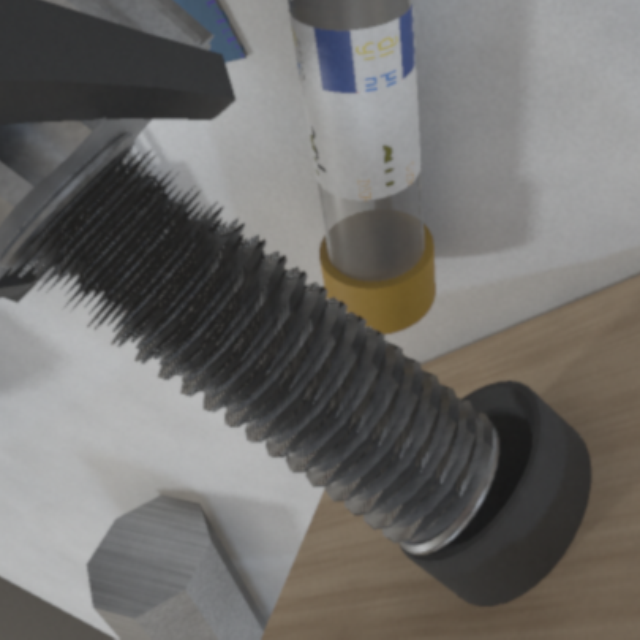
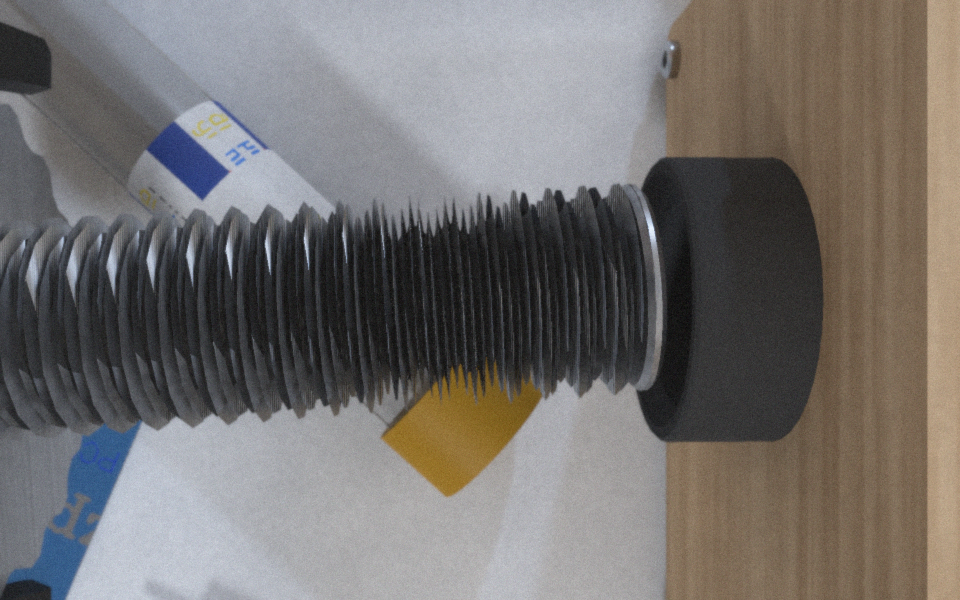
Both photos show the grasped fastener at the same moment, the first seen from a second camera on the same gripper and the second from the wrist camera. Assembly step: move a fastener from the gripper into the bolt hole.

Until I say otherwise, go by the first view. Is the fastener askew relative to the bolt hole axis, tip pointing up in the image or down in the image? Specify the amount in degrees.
2 degrees up
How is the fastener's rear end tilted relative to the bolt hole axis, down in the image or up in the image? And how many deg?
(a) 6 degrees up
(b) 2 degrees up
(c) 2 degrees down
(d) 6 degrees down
c
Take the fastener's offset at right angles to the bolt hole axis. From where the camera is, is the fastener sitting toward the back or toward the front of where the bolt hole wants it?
front
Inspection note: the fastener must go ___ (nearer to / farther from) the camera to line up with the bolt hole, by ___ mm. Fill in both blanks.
Farther from, 3.8 mm
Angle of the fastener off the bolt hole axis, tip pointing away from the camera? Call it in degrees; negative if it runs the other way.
-3
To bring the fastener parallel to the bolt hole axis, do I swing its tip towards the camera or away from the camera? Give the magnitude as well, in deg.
3 degrees away
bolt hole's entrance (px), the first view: (465, 463)
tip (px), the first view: (449, 483)
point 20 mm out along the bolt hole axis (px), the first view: (366, 379)
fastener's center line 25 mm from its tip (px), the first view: (307, 376)
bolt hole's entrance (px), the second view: (656, 299)
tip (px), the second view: (641, 286)
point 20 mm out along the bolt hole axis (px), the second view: (454, 299)
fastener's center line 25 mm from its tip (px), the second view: (373, 305)
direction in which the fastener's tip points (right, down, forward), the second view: [1.00, -0.07, 0.05]
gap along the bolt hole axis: 2.6 mm
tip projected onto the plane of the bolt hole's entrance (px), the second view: (669, 286)
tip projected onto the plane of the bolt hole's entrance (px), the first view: (462, 494)
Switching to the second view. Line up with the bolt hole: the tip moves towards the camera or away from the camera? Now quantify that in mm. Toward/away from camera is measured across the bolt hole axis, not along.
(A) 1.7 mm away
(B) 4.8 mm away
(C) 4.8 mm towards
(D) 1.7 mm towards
B
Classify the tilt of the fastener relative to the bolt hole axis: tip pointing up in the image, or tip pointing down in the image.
up
